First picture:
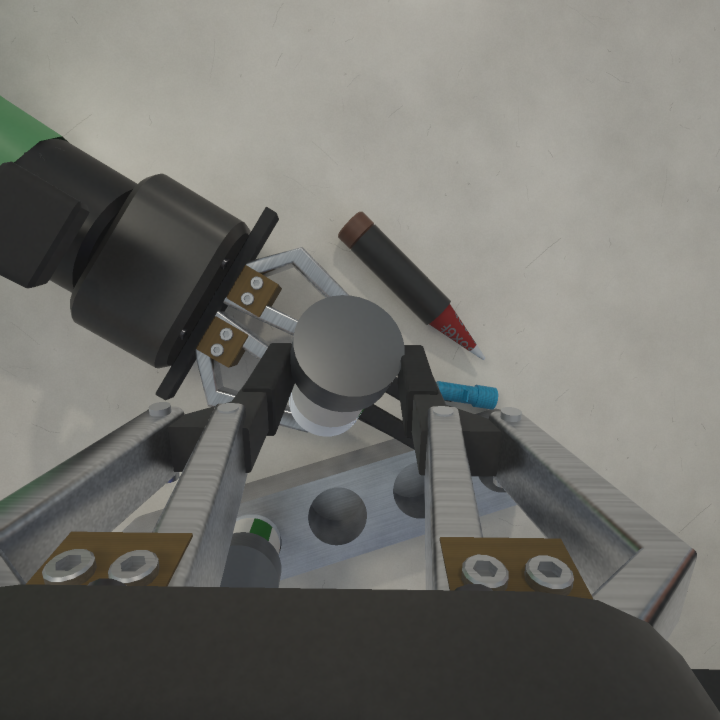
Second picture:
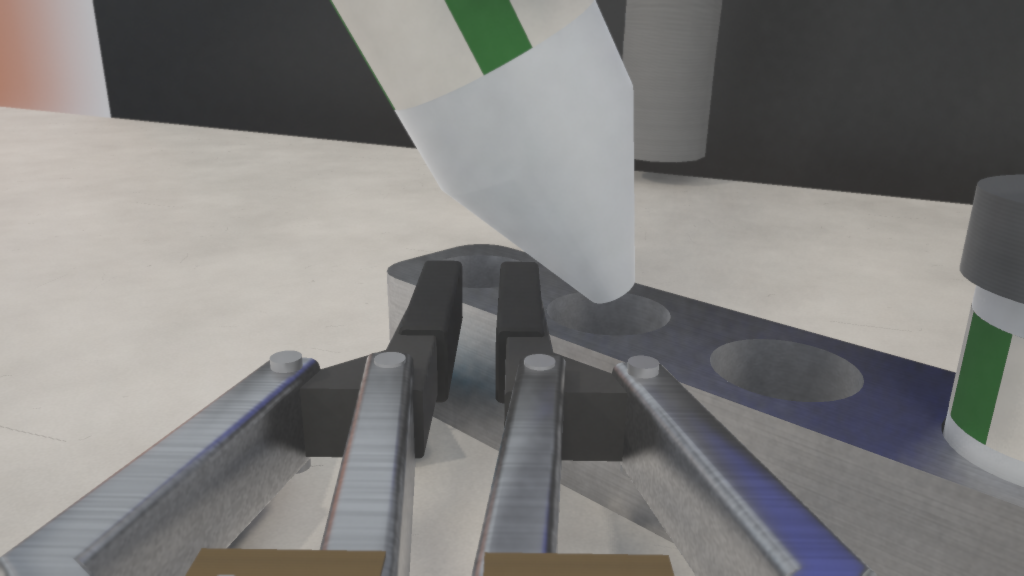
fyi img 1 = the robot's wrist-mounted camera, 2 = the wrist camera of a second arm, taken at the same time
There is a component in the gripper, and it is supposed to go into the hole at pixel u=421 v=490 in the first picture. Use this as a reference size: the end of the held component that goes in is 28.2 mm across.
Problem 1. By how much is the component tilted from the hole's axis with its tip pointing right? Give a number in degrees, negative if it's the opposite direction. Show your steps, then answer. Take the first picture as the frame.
Tip at [317, 421]
50 mm back along its center line: [336, 376]
If it were straight, that would be at [315, 447]
The difference has a component of 21.5 px right
At about 2.98 px/mm, that's 21.5 / 2.98 = 7.2 mm
Its tail end leans asin(7.2 / 50) = 8° that way, so its tip points left
Answer: -8
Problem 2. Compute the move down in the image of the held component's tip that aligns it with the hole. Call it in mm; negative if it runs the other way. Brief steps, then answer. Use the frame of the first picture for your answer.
Tip at [317, 421], hole at [421, 490]
Gap along the axis ≈ 28.5 mm
Pushed straight in, it lands at [317, 411]
Its miss has a component of 80.8 px up in the image
Scale that way ≈ 2.0 px/mm
Offset = 80.8 / 2.0 = 40.4 mm
Answer: +40.4
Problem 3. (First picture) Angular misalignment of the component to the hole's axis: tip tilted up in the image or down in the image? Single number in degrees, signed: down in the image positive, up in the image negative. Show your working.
Tip at [317, 421]
50 mm back along its center line: [336, 376]
If it were straight, that would be at [315, 447]
The difference has a component of 67.8 px up in the image
At about 2.95 px/mm, that's 67.8 / 2.95 = 23.0 mm
Its tail end leans asin(23.0 / 50) = 27° that way, so its tip points down in the image
Answer: +27
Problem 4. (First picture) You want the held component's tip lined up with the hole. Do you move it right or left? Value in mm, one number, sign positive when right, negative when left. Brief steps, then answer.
Tip at [317, 421], hole at [421, 490]
Gap along the axis ≈ 28.5 mm
Pushed straight in, it lands at [317, 411]
Its miss has a component of 104.1 px left
Scale that way ≈ 2.01 px/mm
Offset = 104.1 / 2.01 = 51.8 mm
Answer: +51.8
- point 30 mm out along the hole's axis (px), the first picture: [435, 511]
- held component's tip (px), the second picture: [612, 288]
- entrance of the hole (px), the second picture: [608, 311]
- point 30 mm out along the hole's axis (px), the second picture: [615, 186]
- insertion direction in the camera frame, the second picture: [-0.01, 0.94, 0.33]
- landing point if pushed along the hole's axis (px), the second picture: [602, 460]
